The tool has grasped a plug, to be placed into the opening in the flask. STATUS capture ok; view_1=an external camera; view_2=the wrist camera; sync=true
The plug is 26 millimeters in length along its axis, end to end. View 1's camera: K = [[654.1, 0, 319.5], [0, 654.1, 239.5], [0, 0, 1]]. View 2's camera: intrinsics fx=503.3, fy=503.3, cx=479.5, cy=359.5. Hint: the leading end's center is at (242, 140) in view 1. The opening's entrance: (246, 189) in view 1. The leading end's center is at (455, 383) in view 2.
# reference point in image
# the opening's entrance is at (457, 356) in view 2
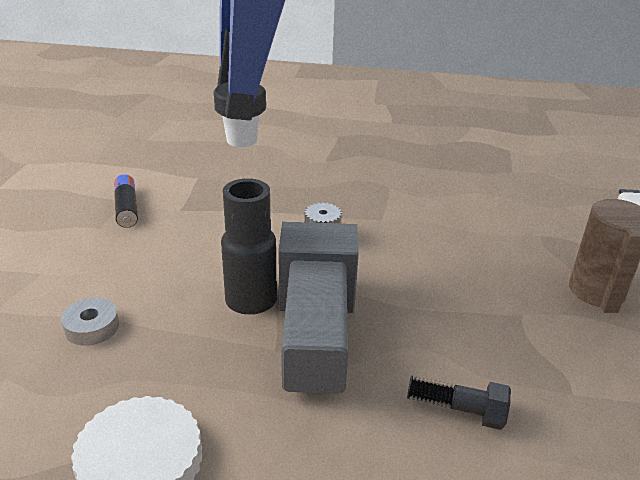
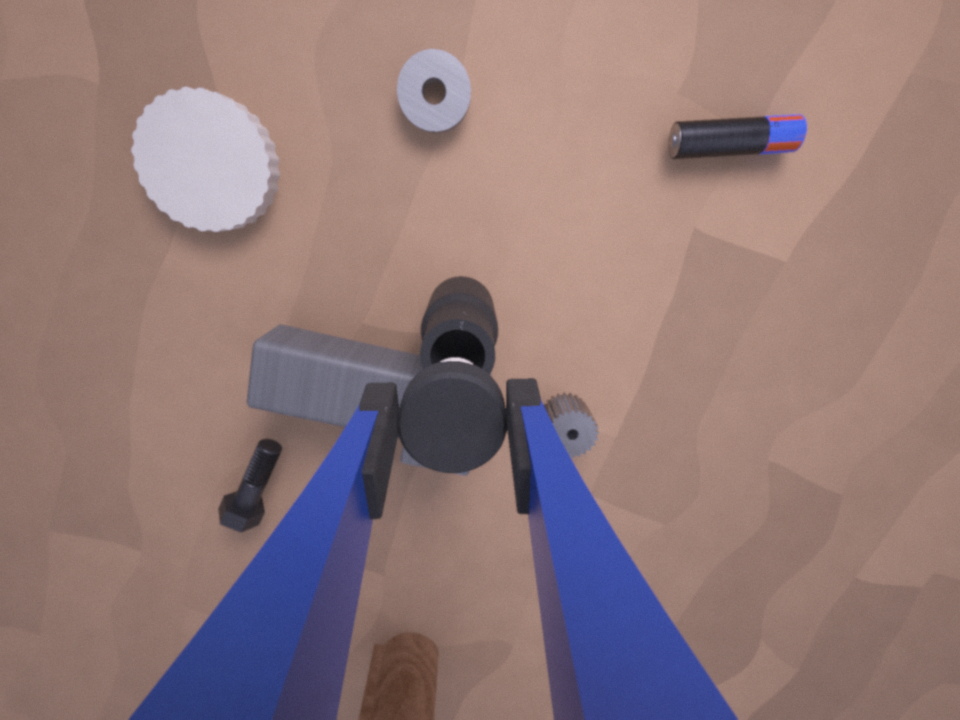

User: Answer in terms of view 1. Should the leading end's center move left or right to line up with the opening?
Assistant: right

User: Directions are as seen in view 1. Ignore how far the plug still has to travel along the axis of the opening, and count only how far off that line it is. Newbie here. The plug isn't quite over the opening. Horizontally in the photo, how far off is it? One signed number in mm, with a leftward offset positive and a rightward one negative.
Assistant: +1.1 mm
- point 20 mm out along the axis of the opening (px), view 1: (244, 155)
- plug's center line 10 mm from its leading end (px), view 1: (241, 121)
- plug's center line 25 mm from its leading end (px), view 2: (452, 423)
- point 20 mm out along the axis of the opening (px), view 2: (456, 377)
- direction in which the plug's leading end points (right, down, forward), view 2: [-0.02, -0.31, 0.95]
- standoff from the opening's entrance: 28.4 mm
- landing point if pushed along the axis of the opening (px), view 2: (457, 352)
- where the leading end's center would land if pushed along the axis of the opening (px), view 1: (244, 190)
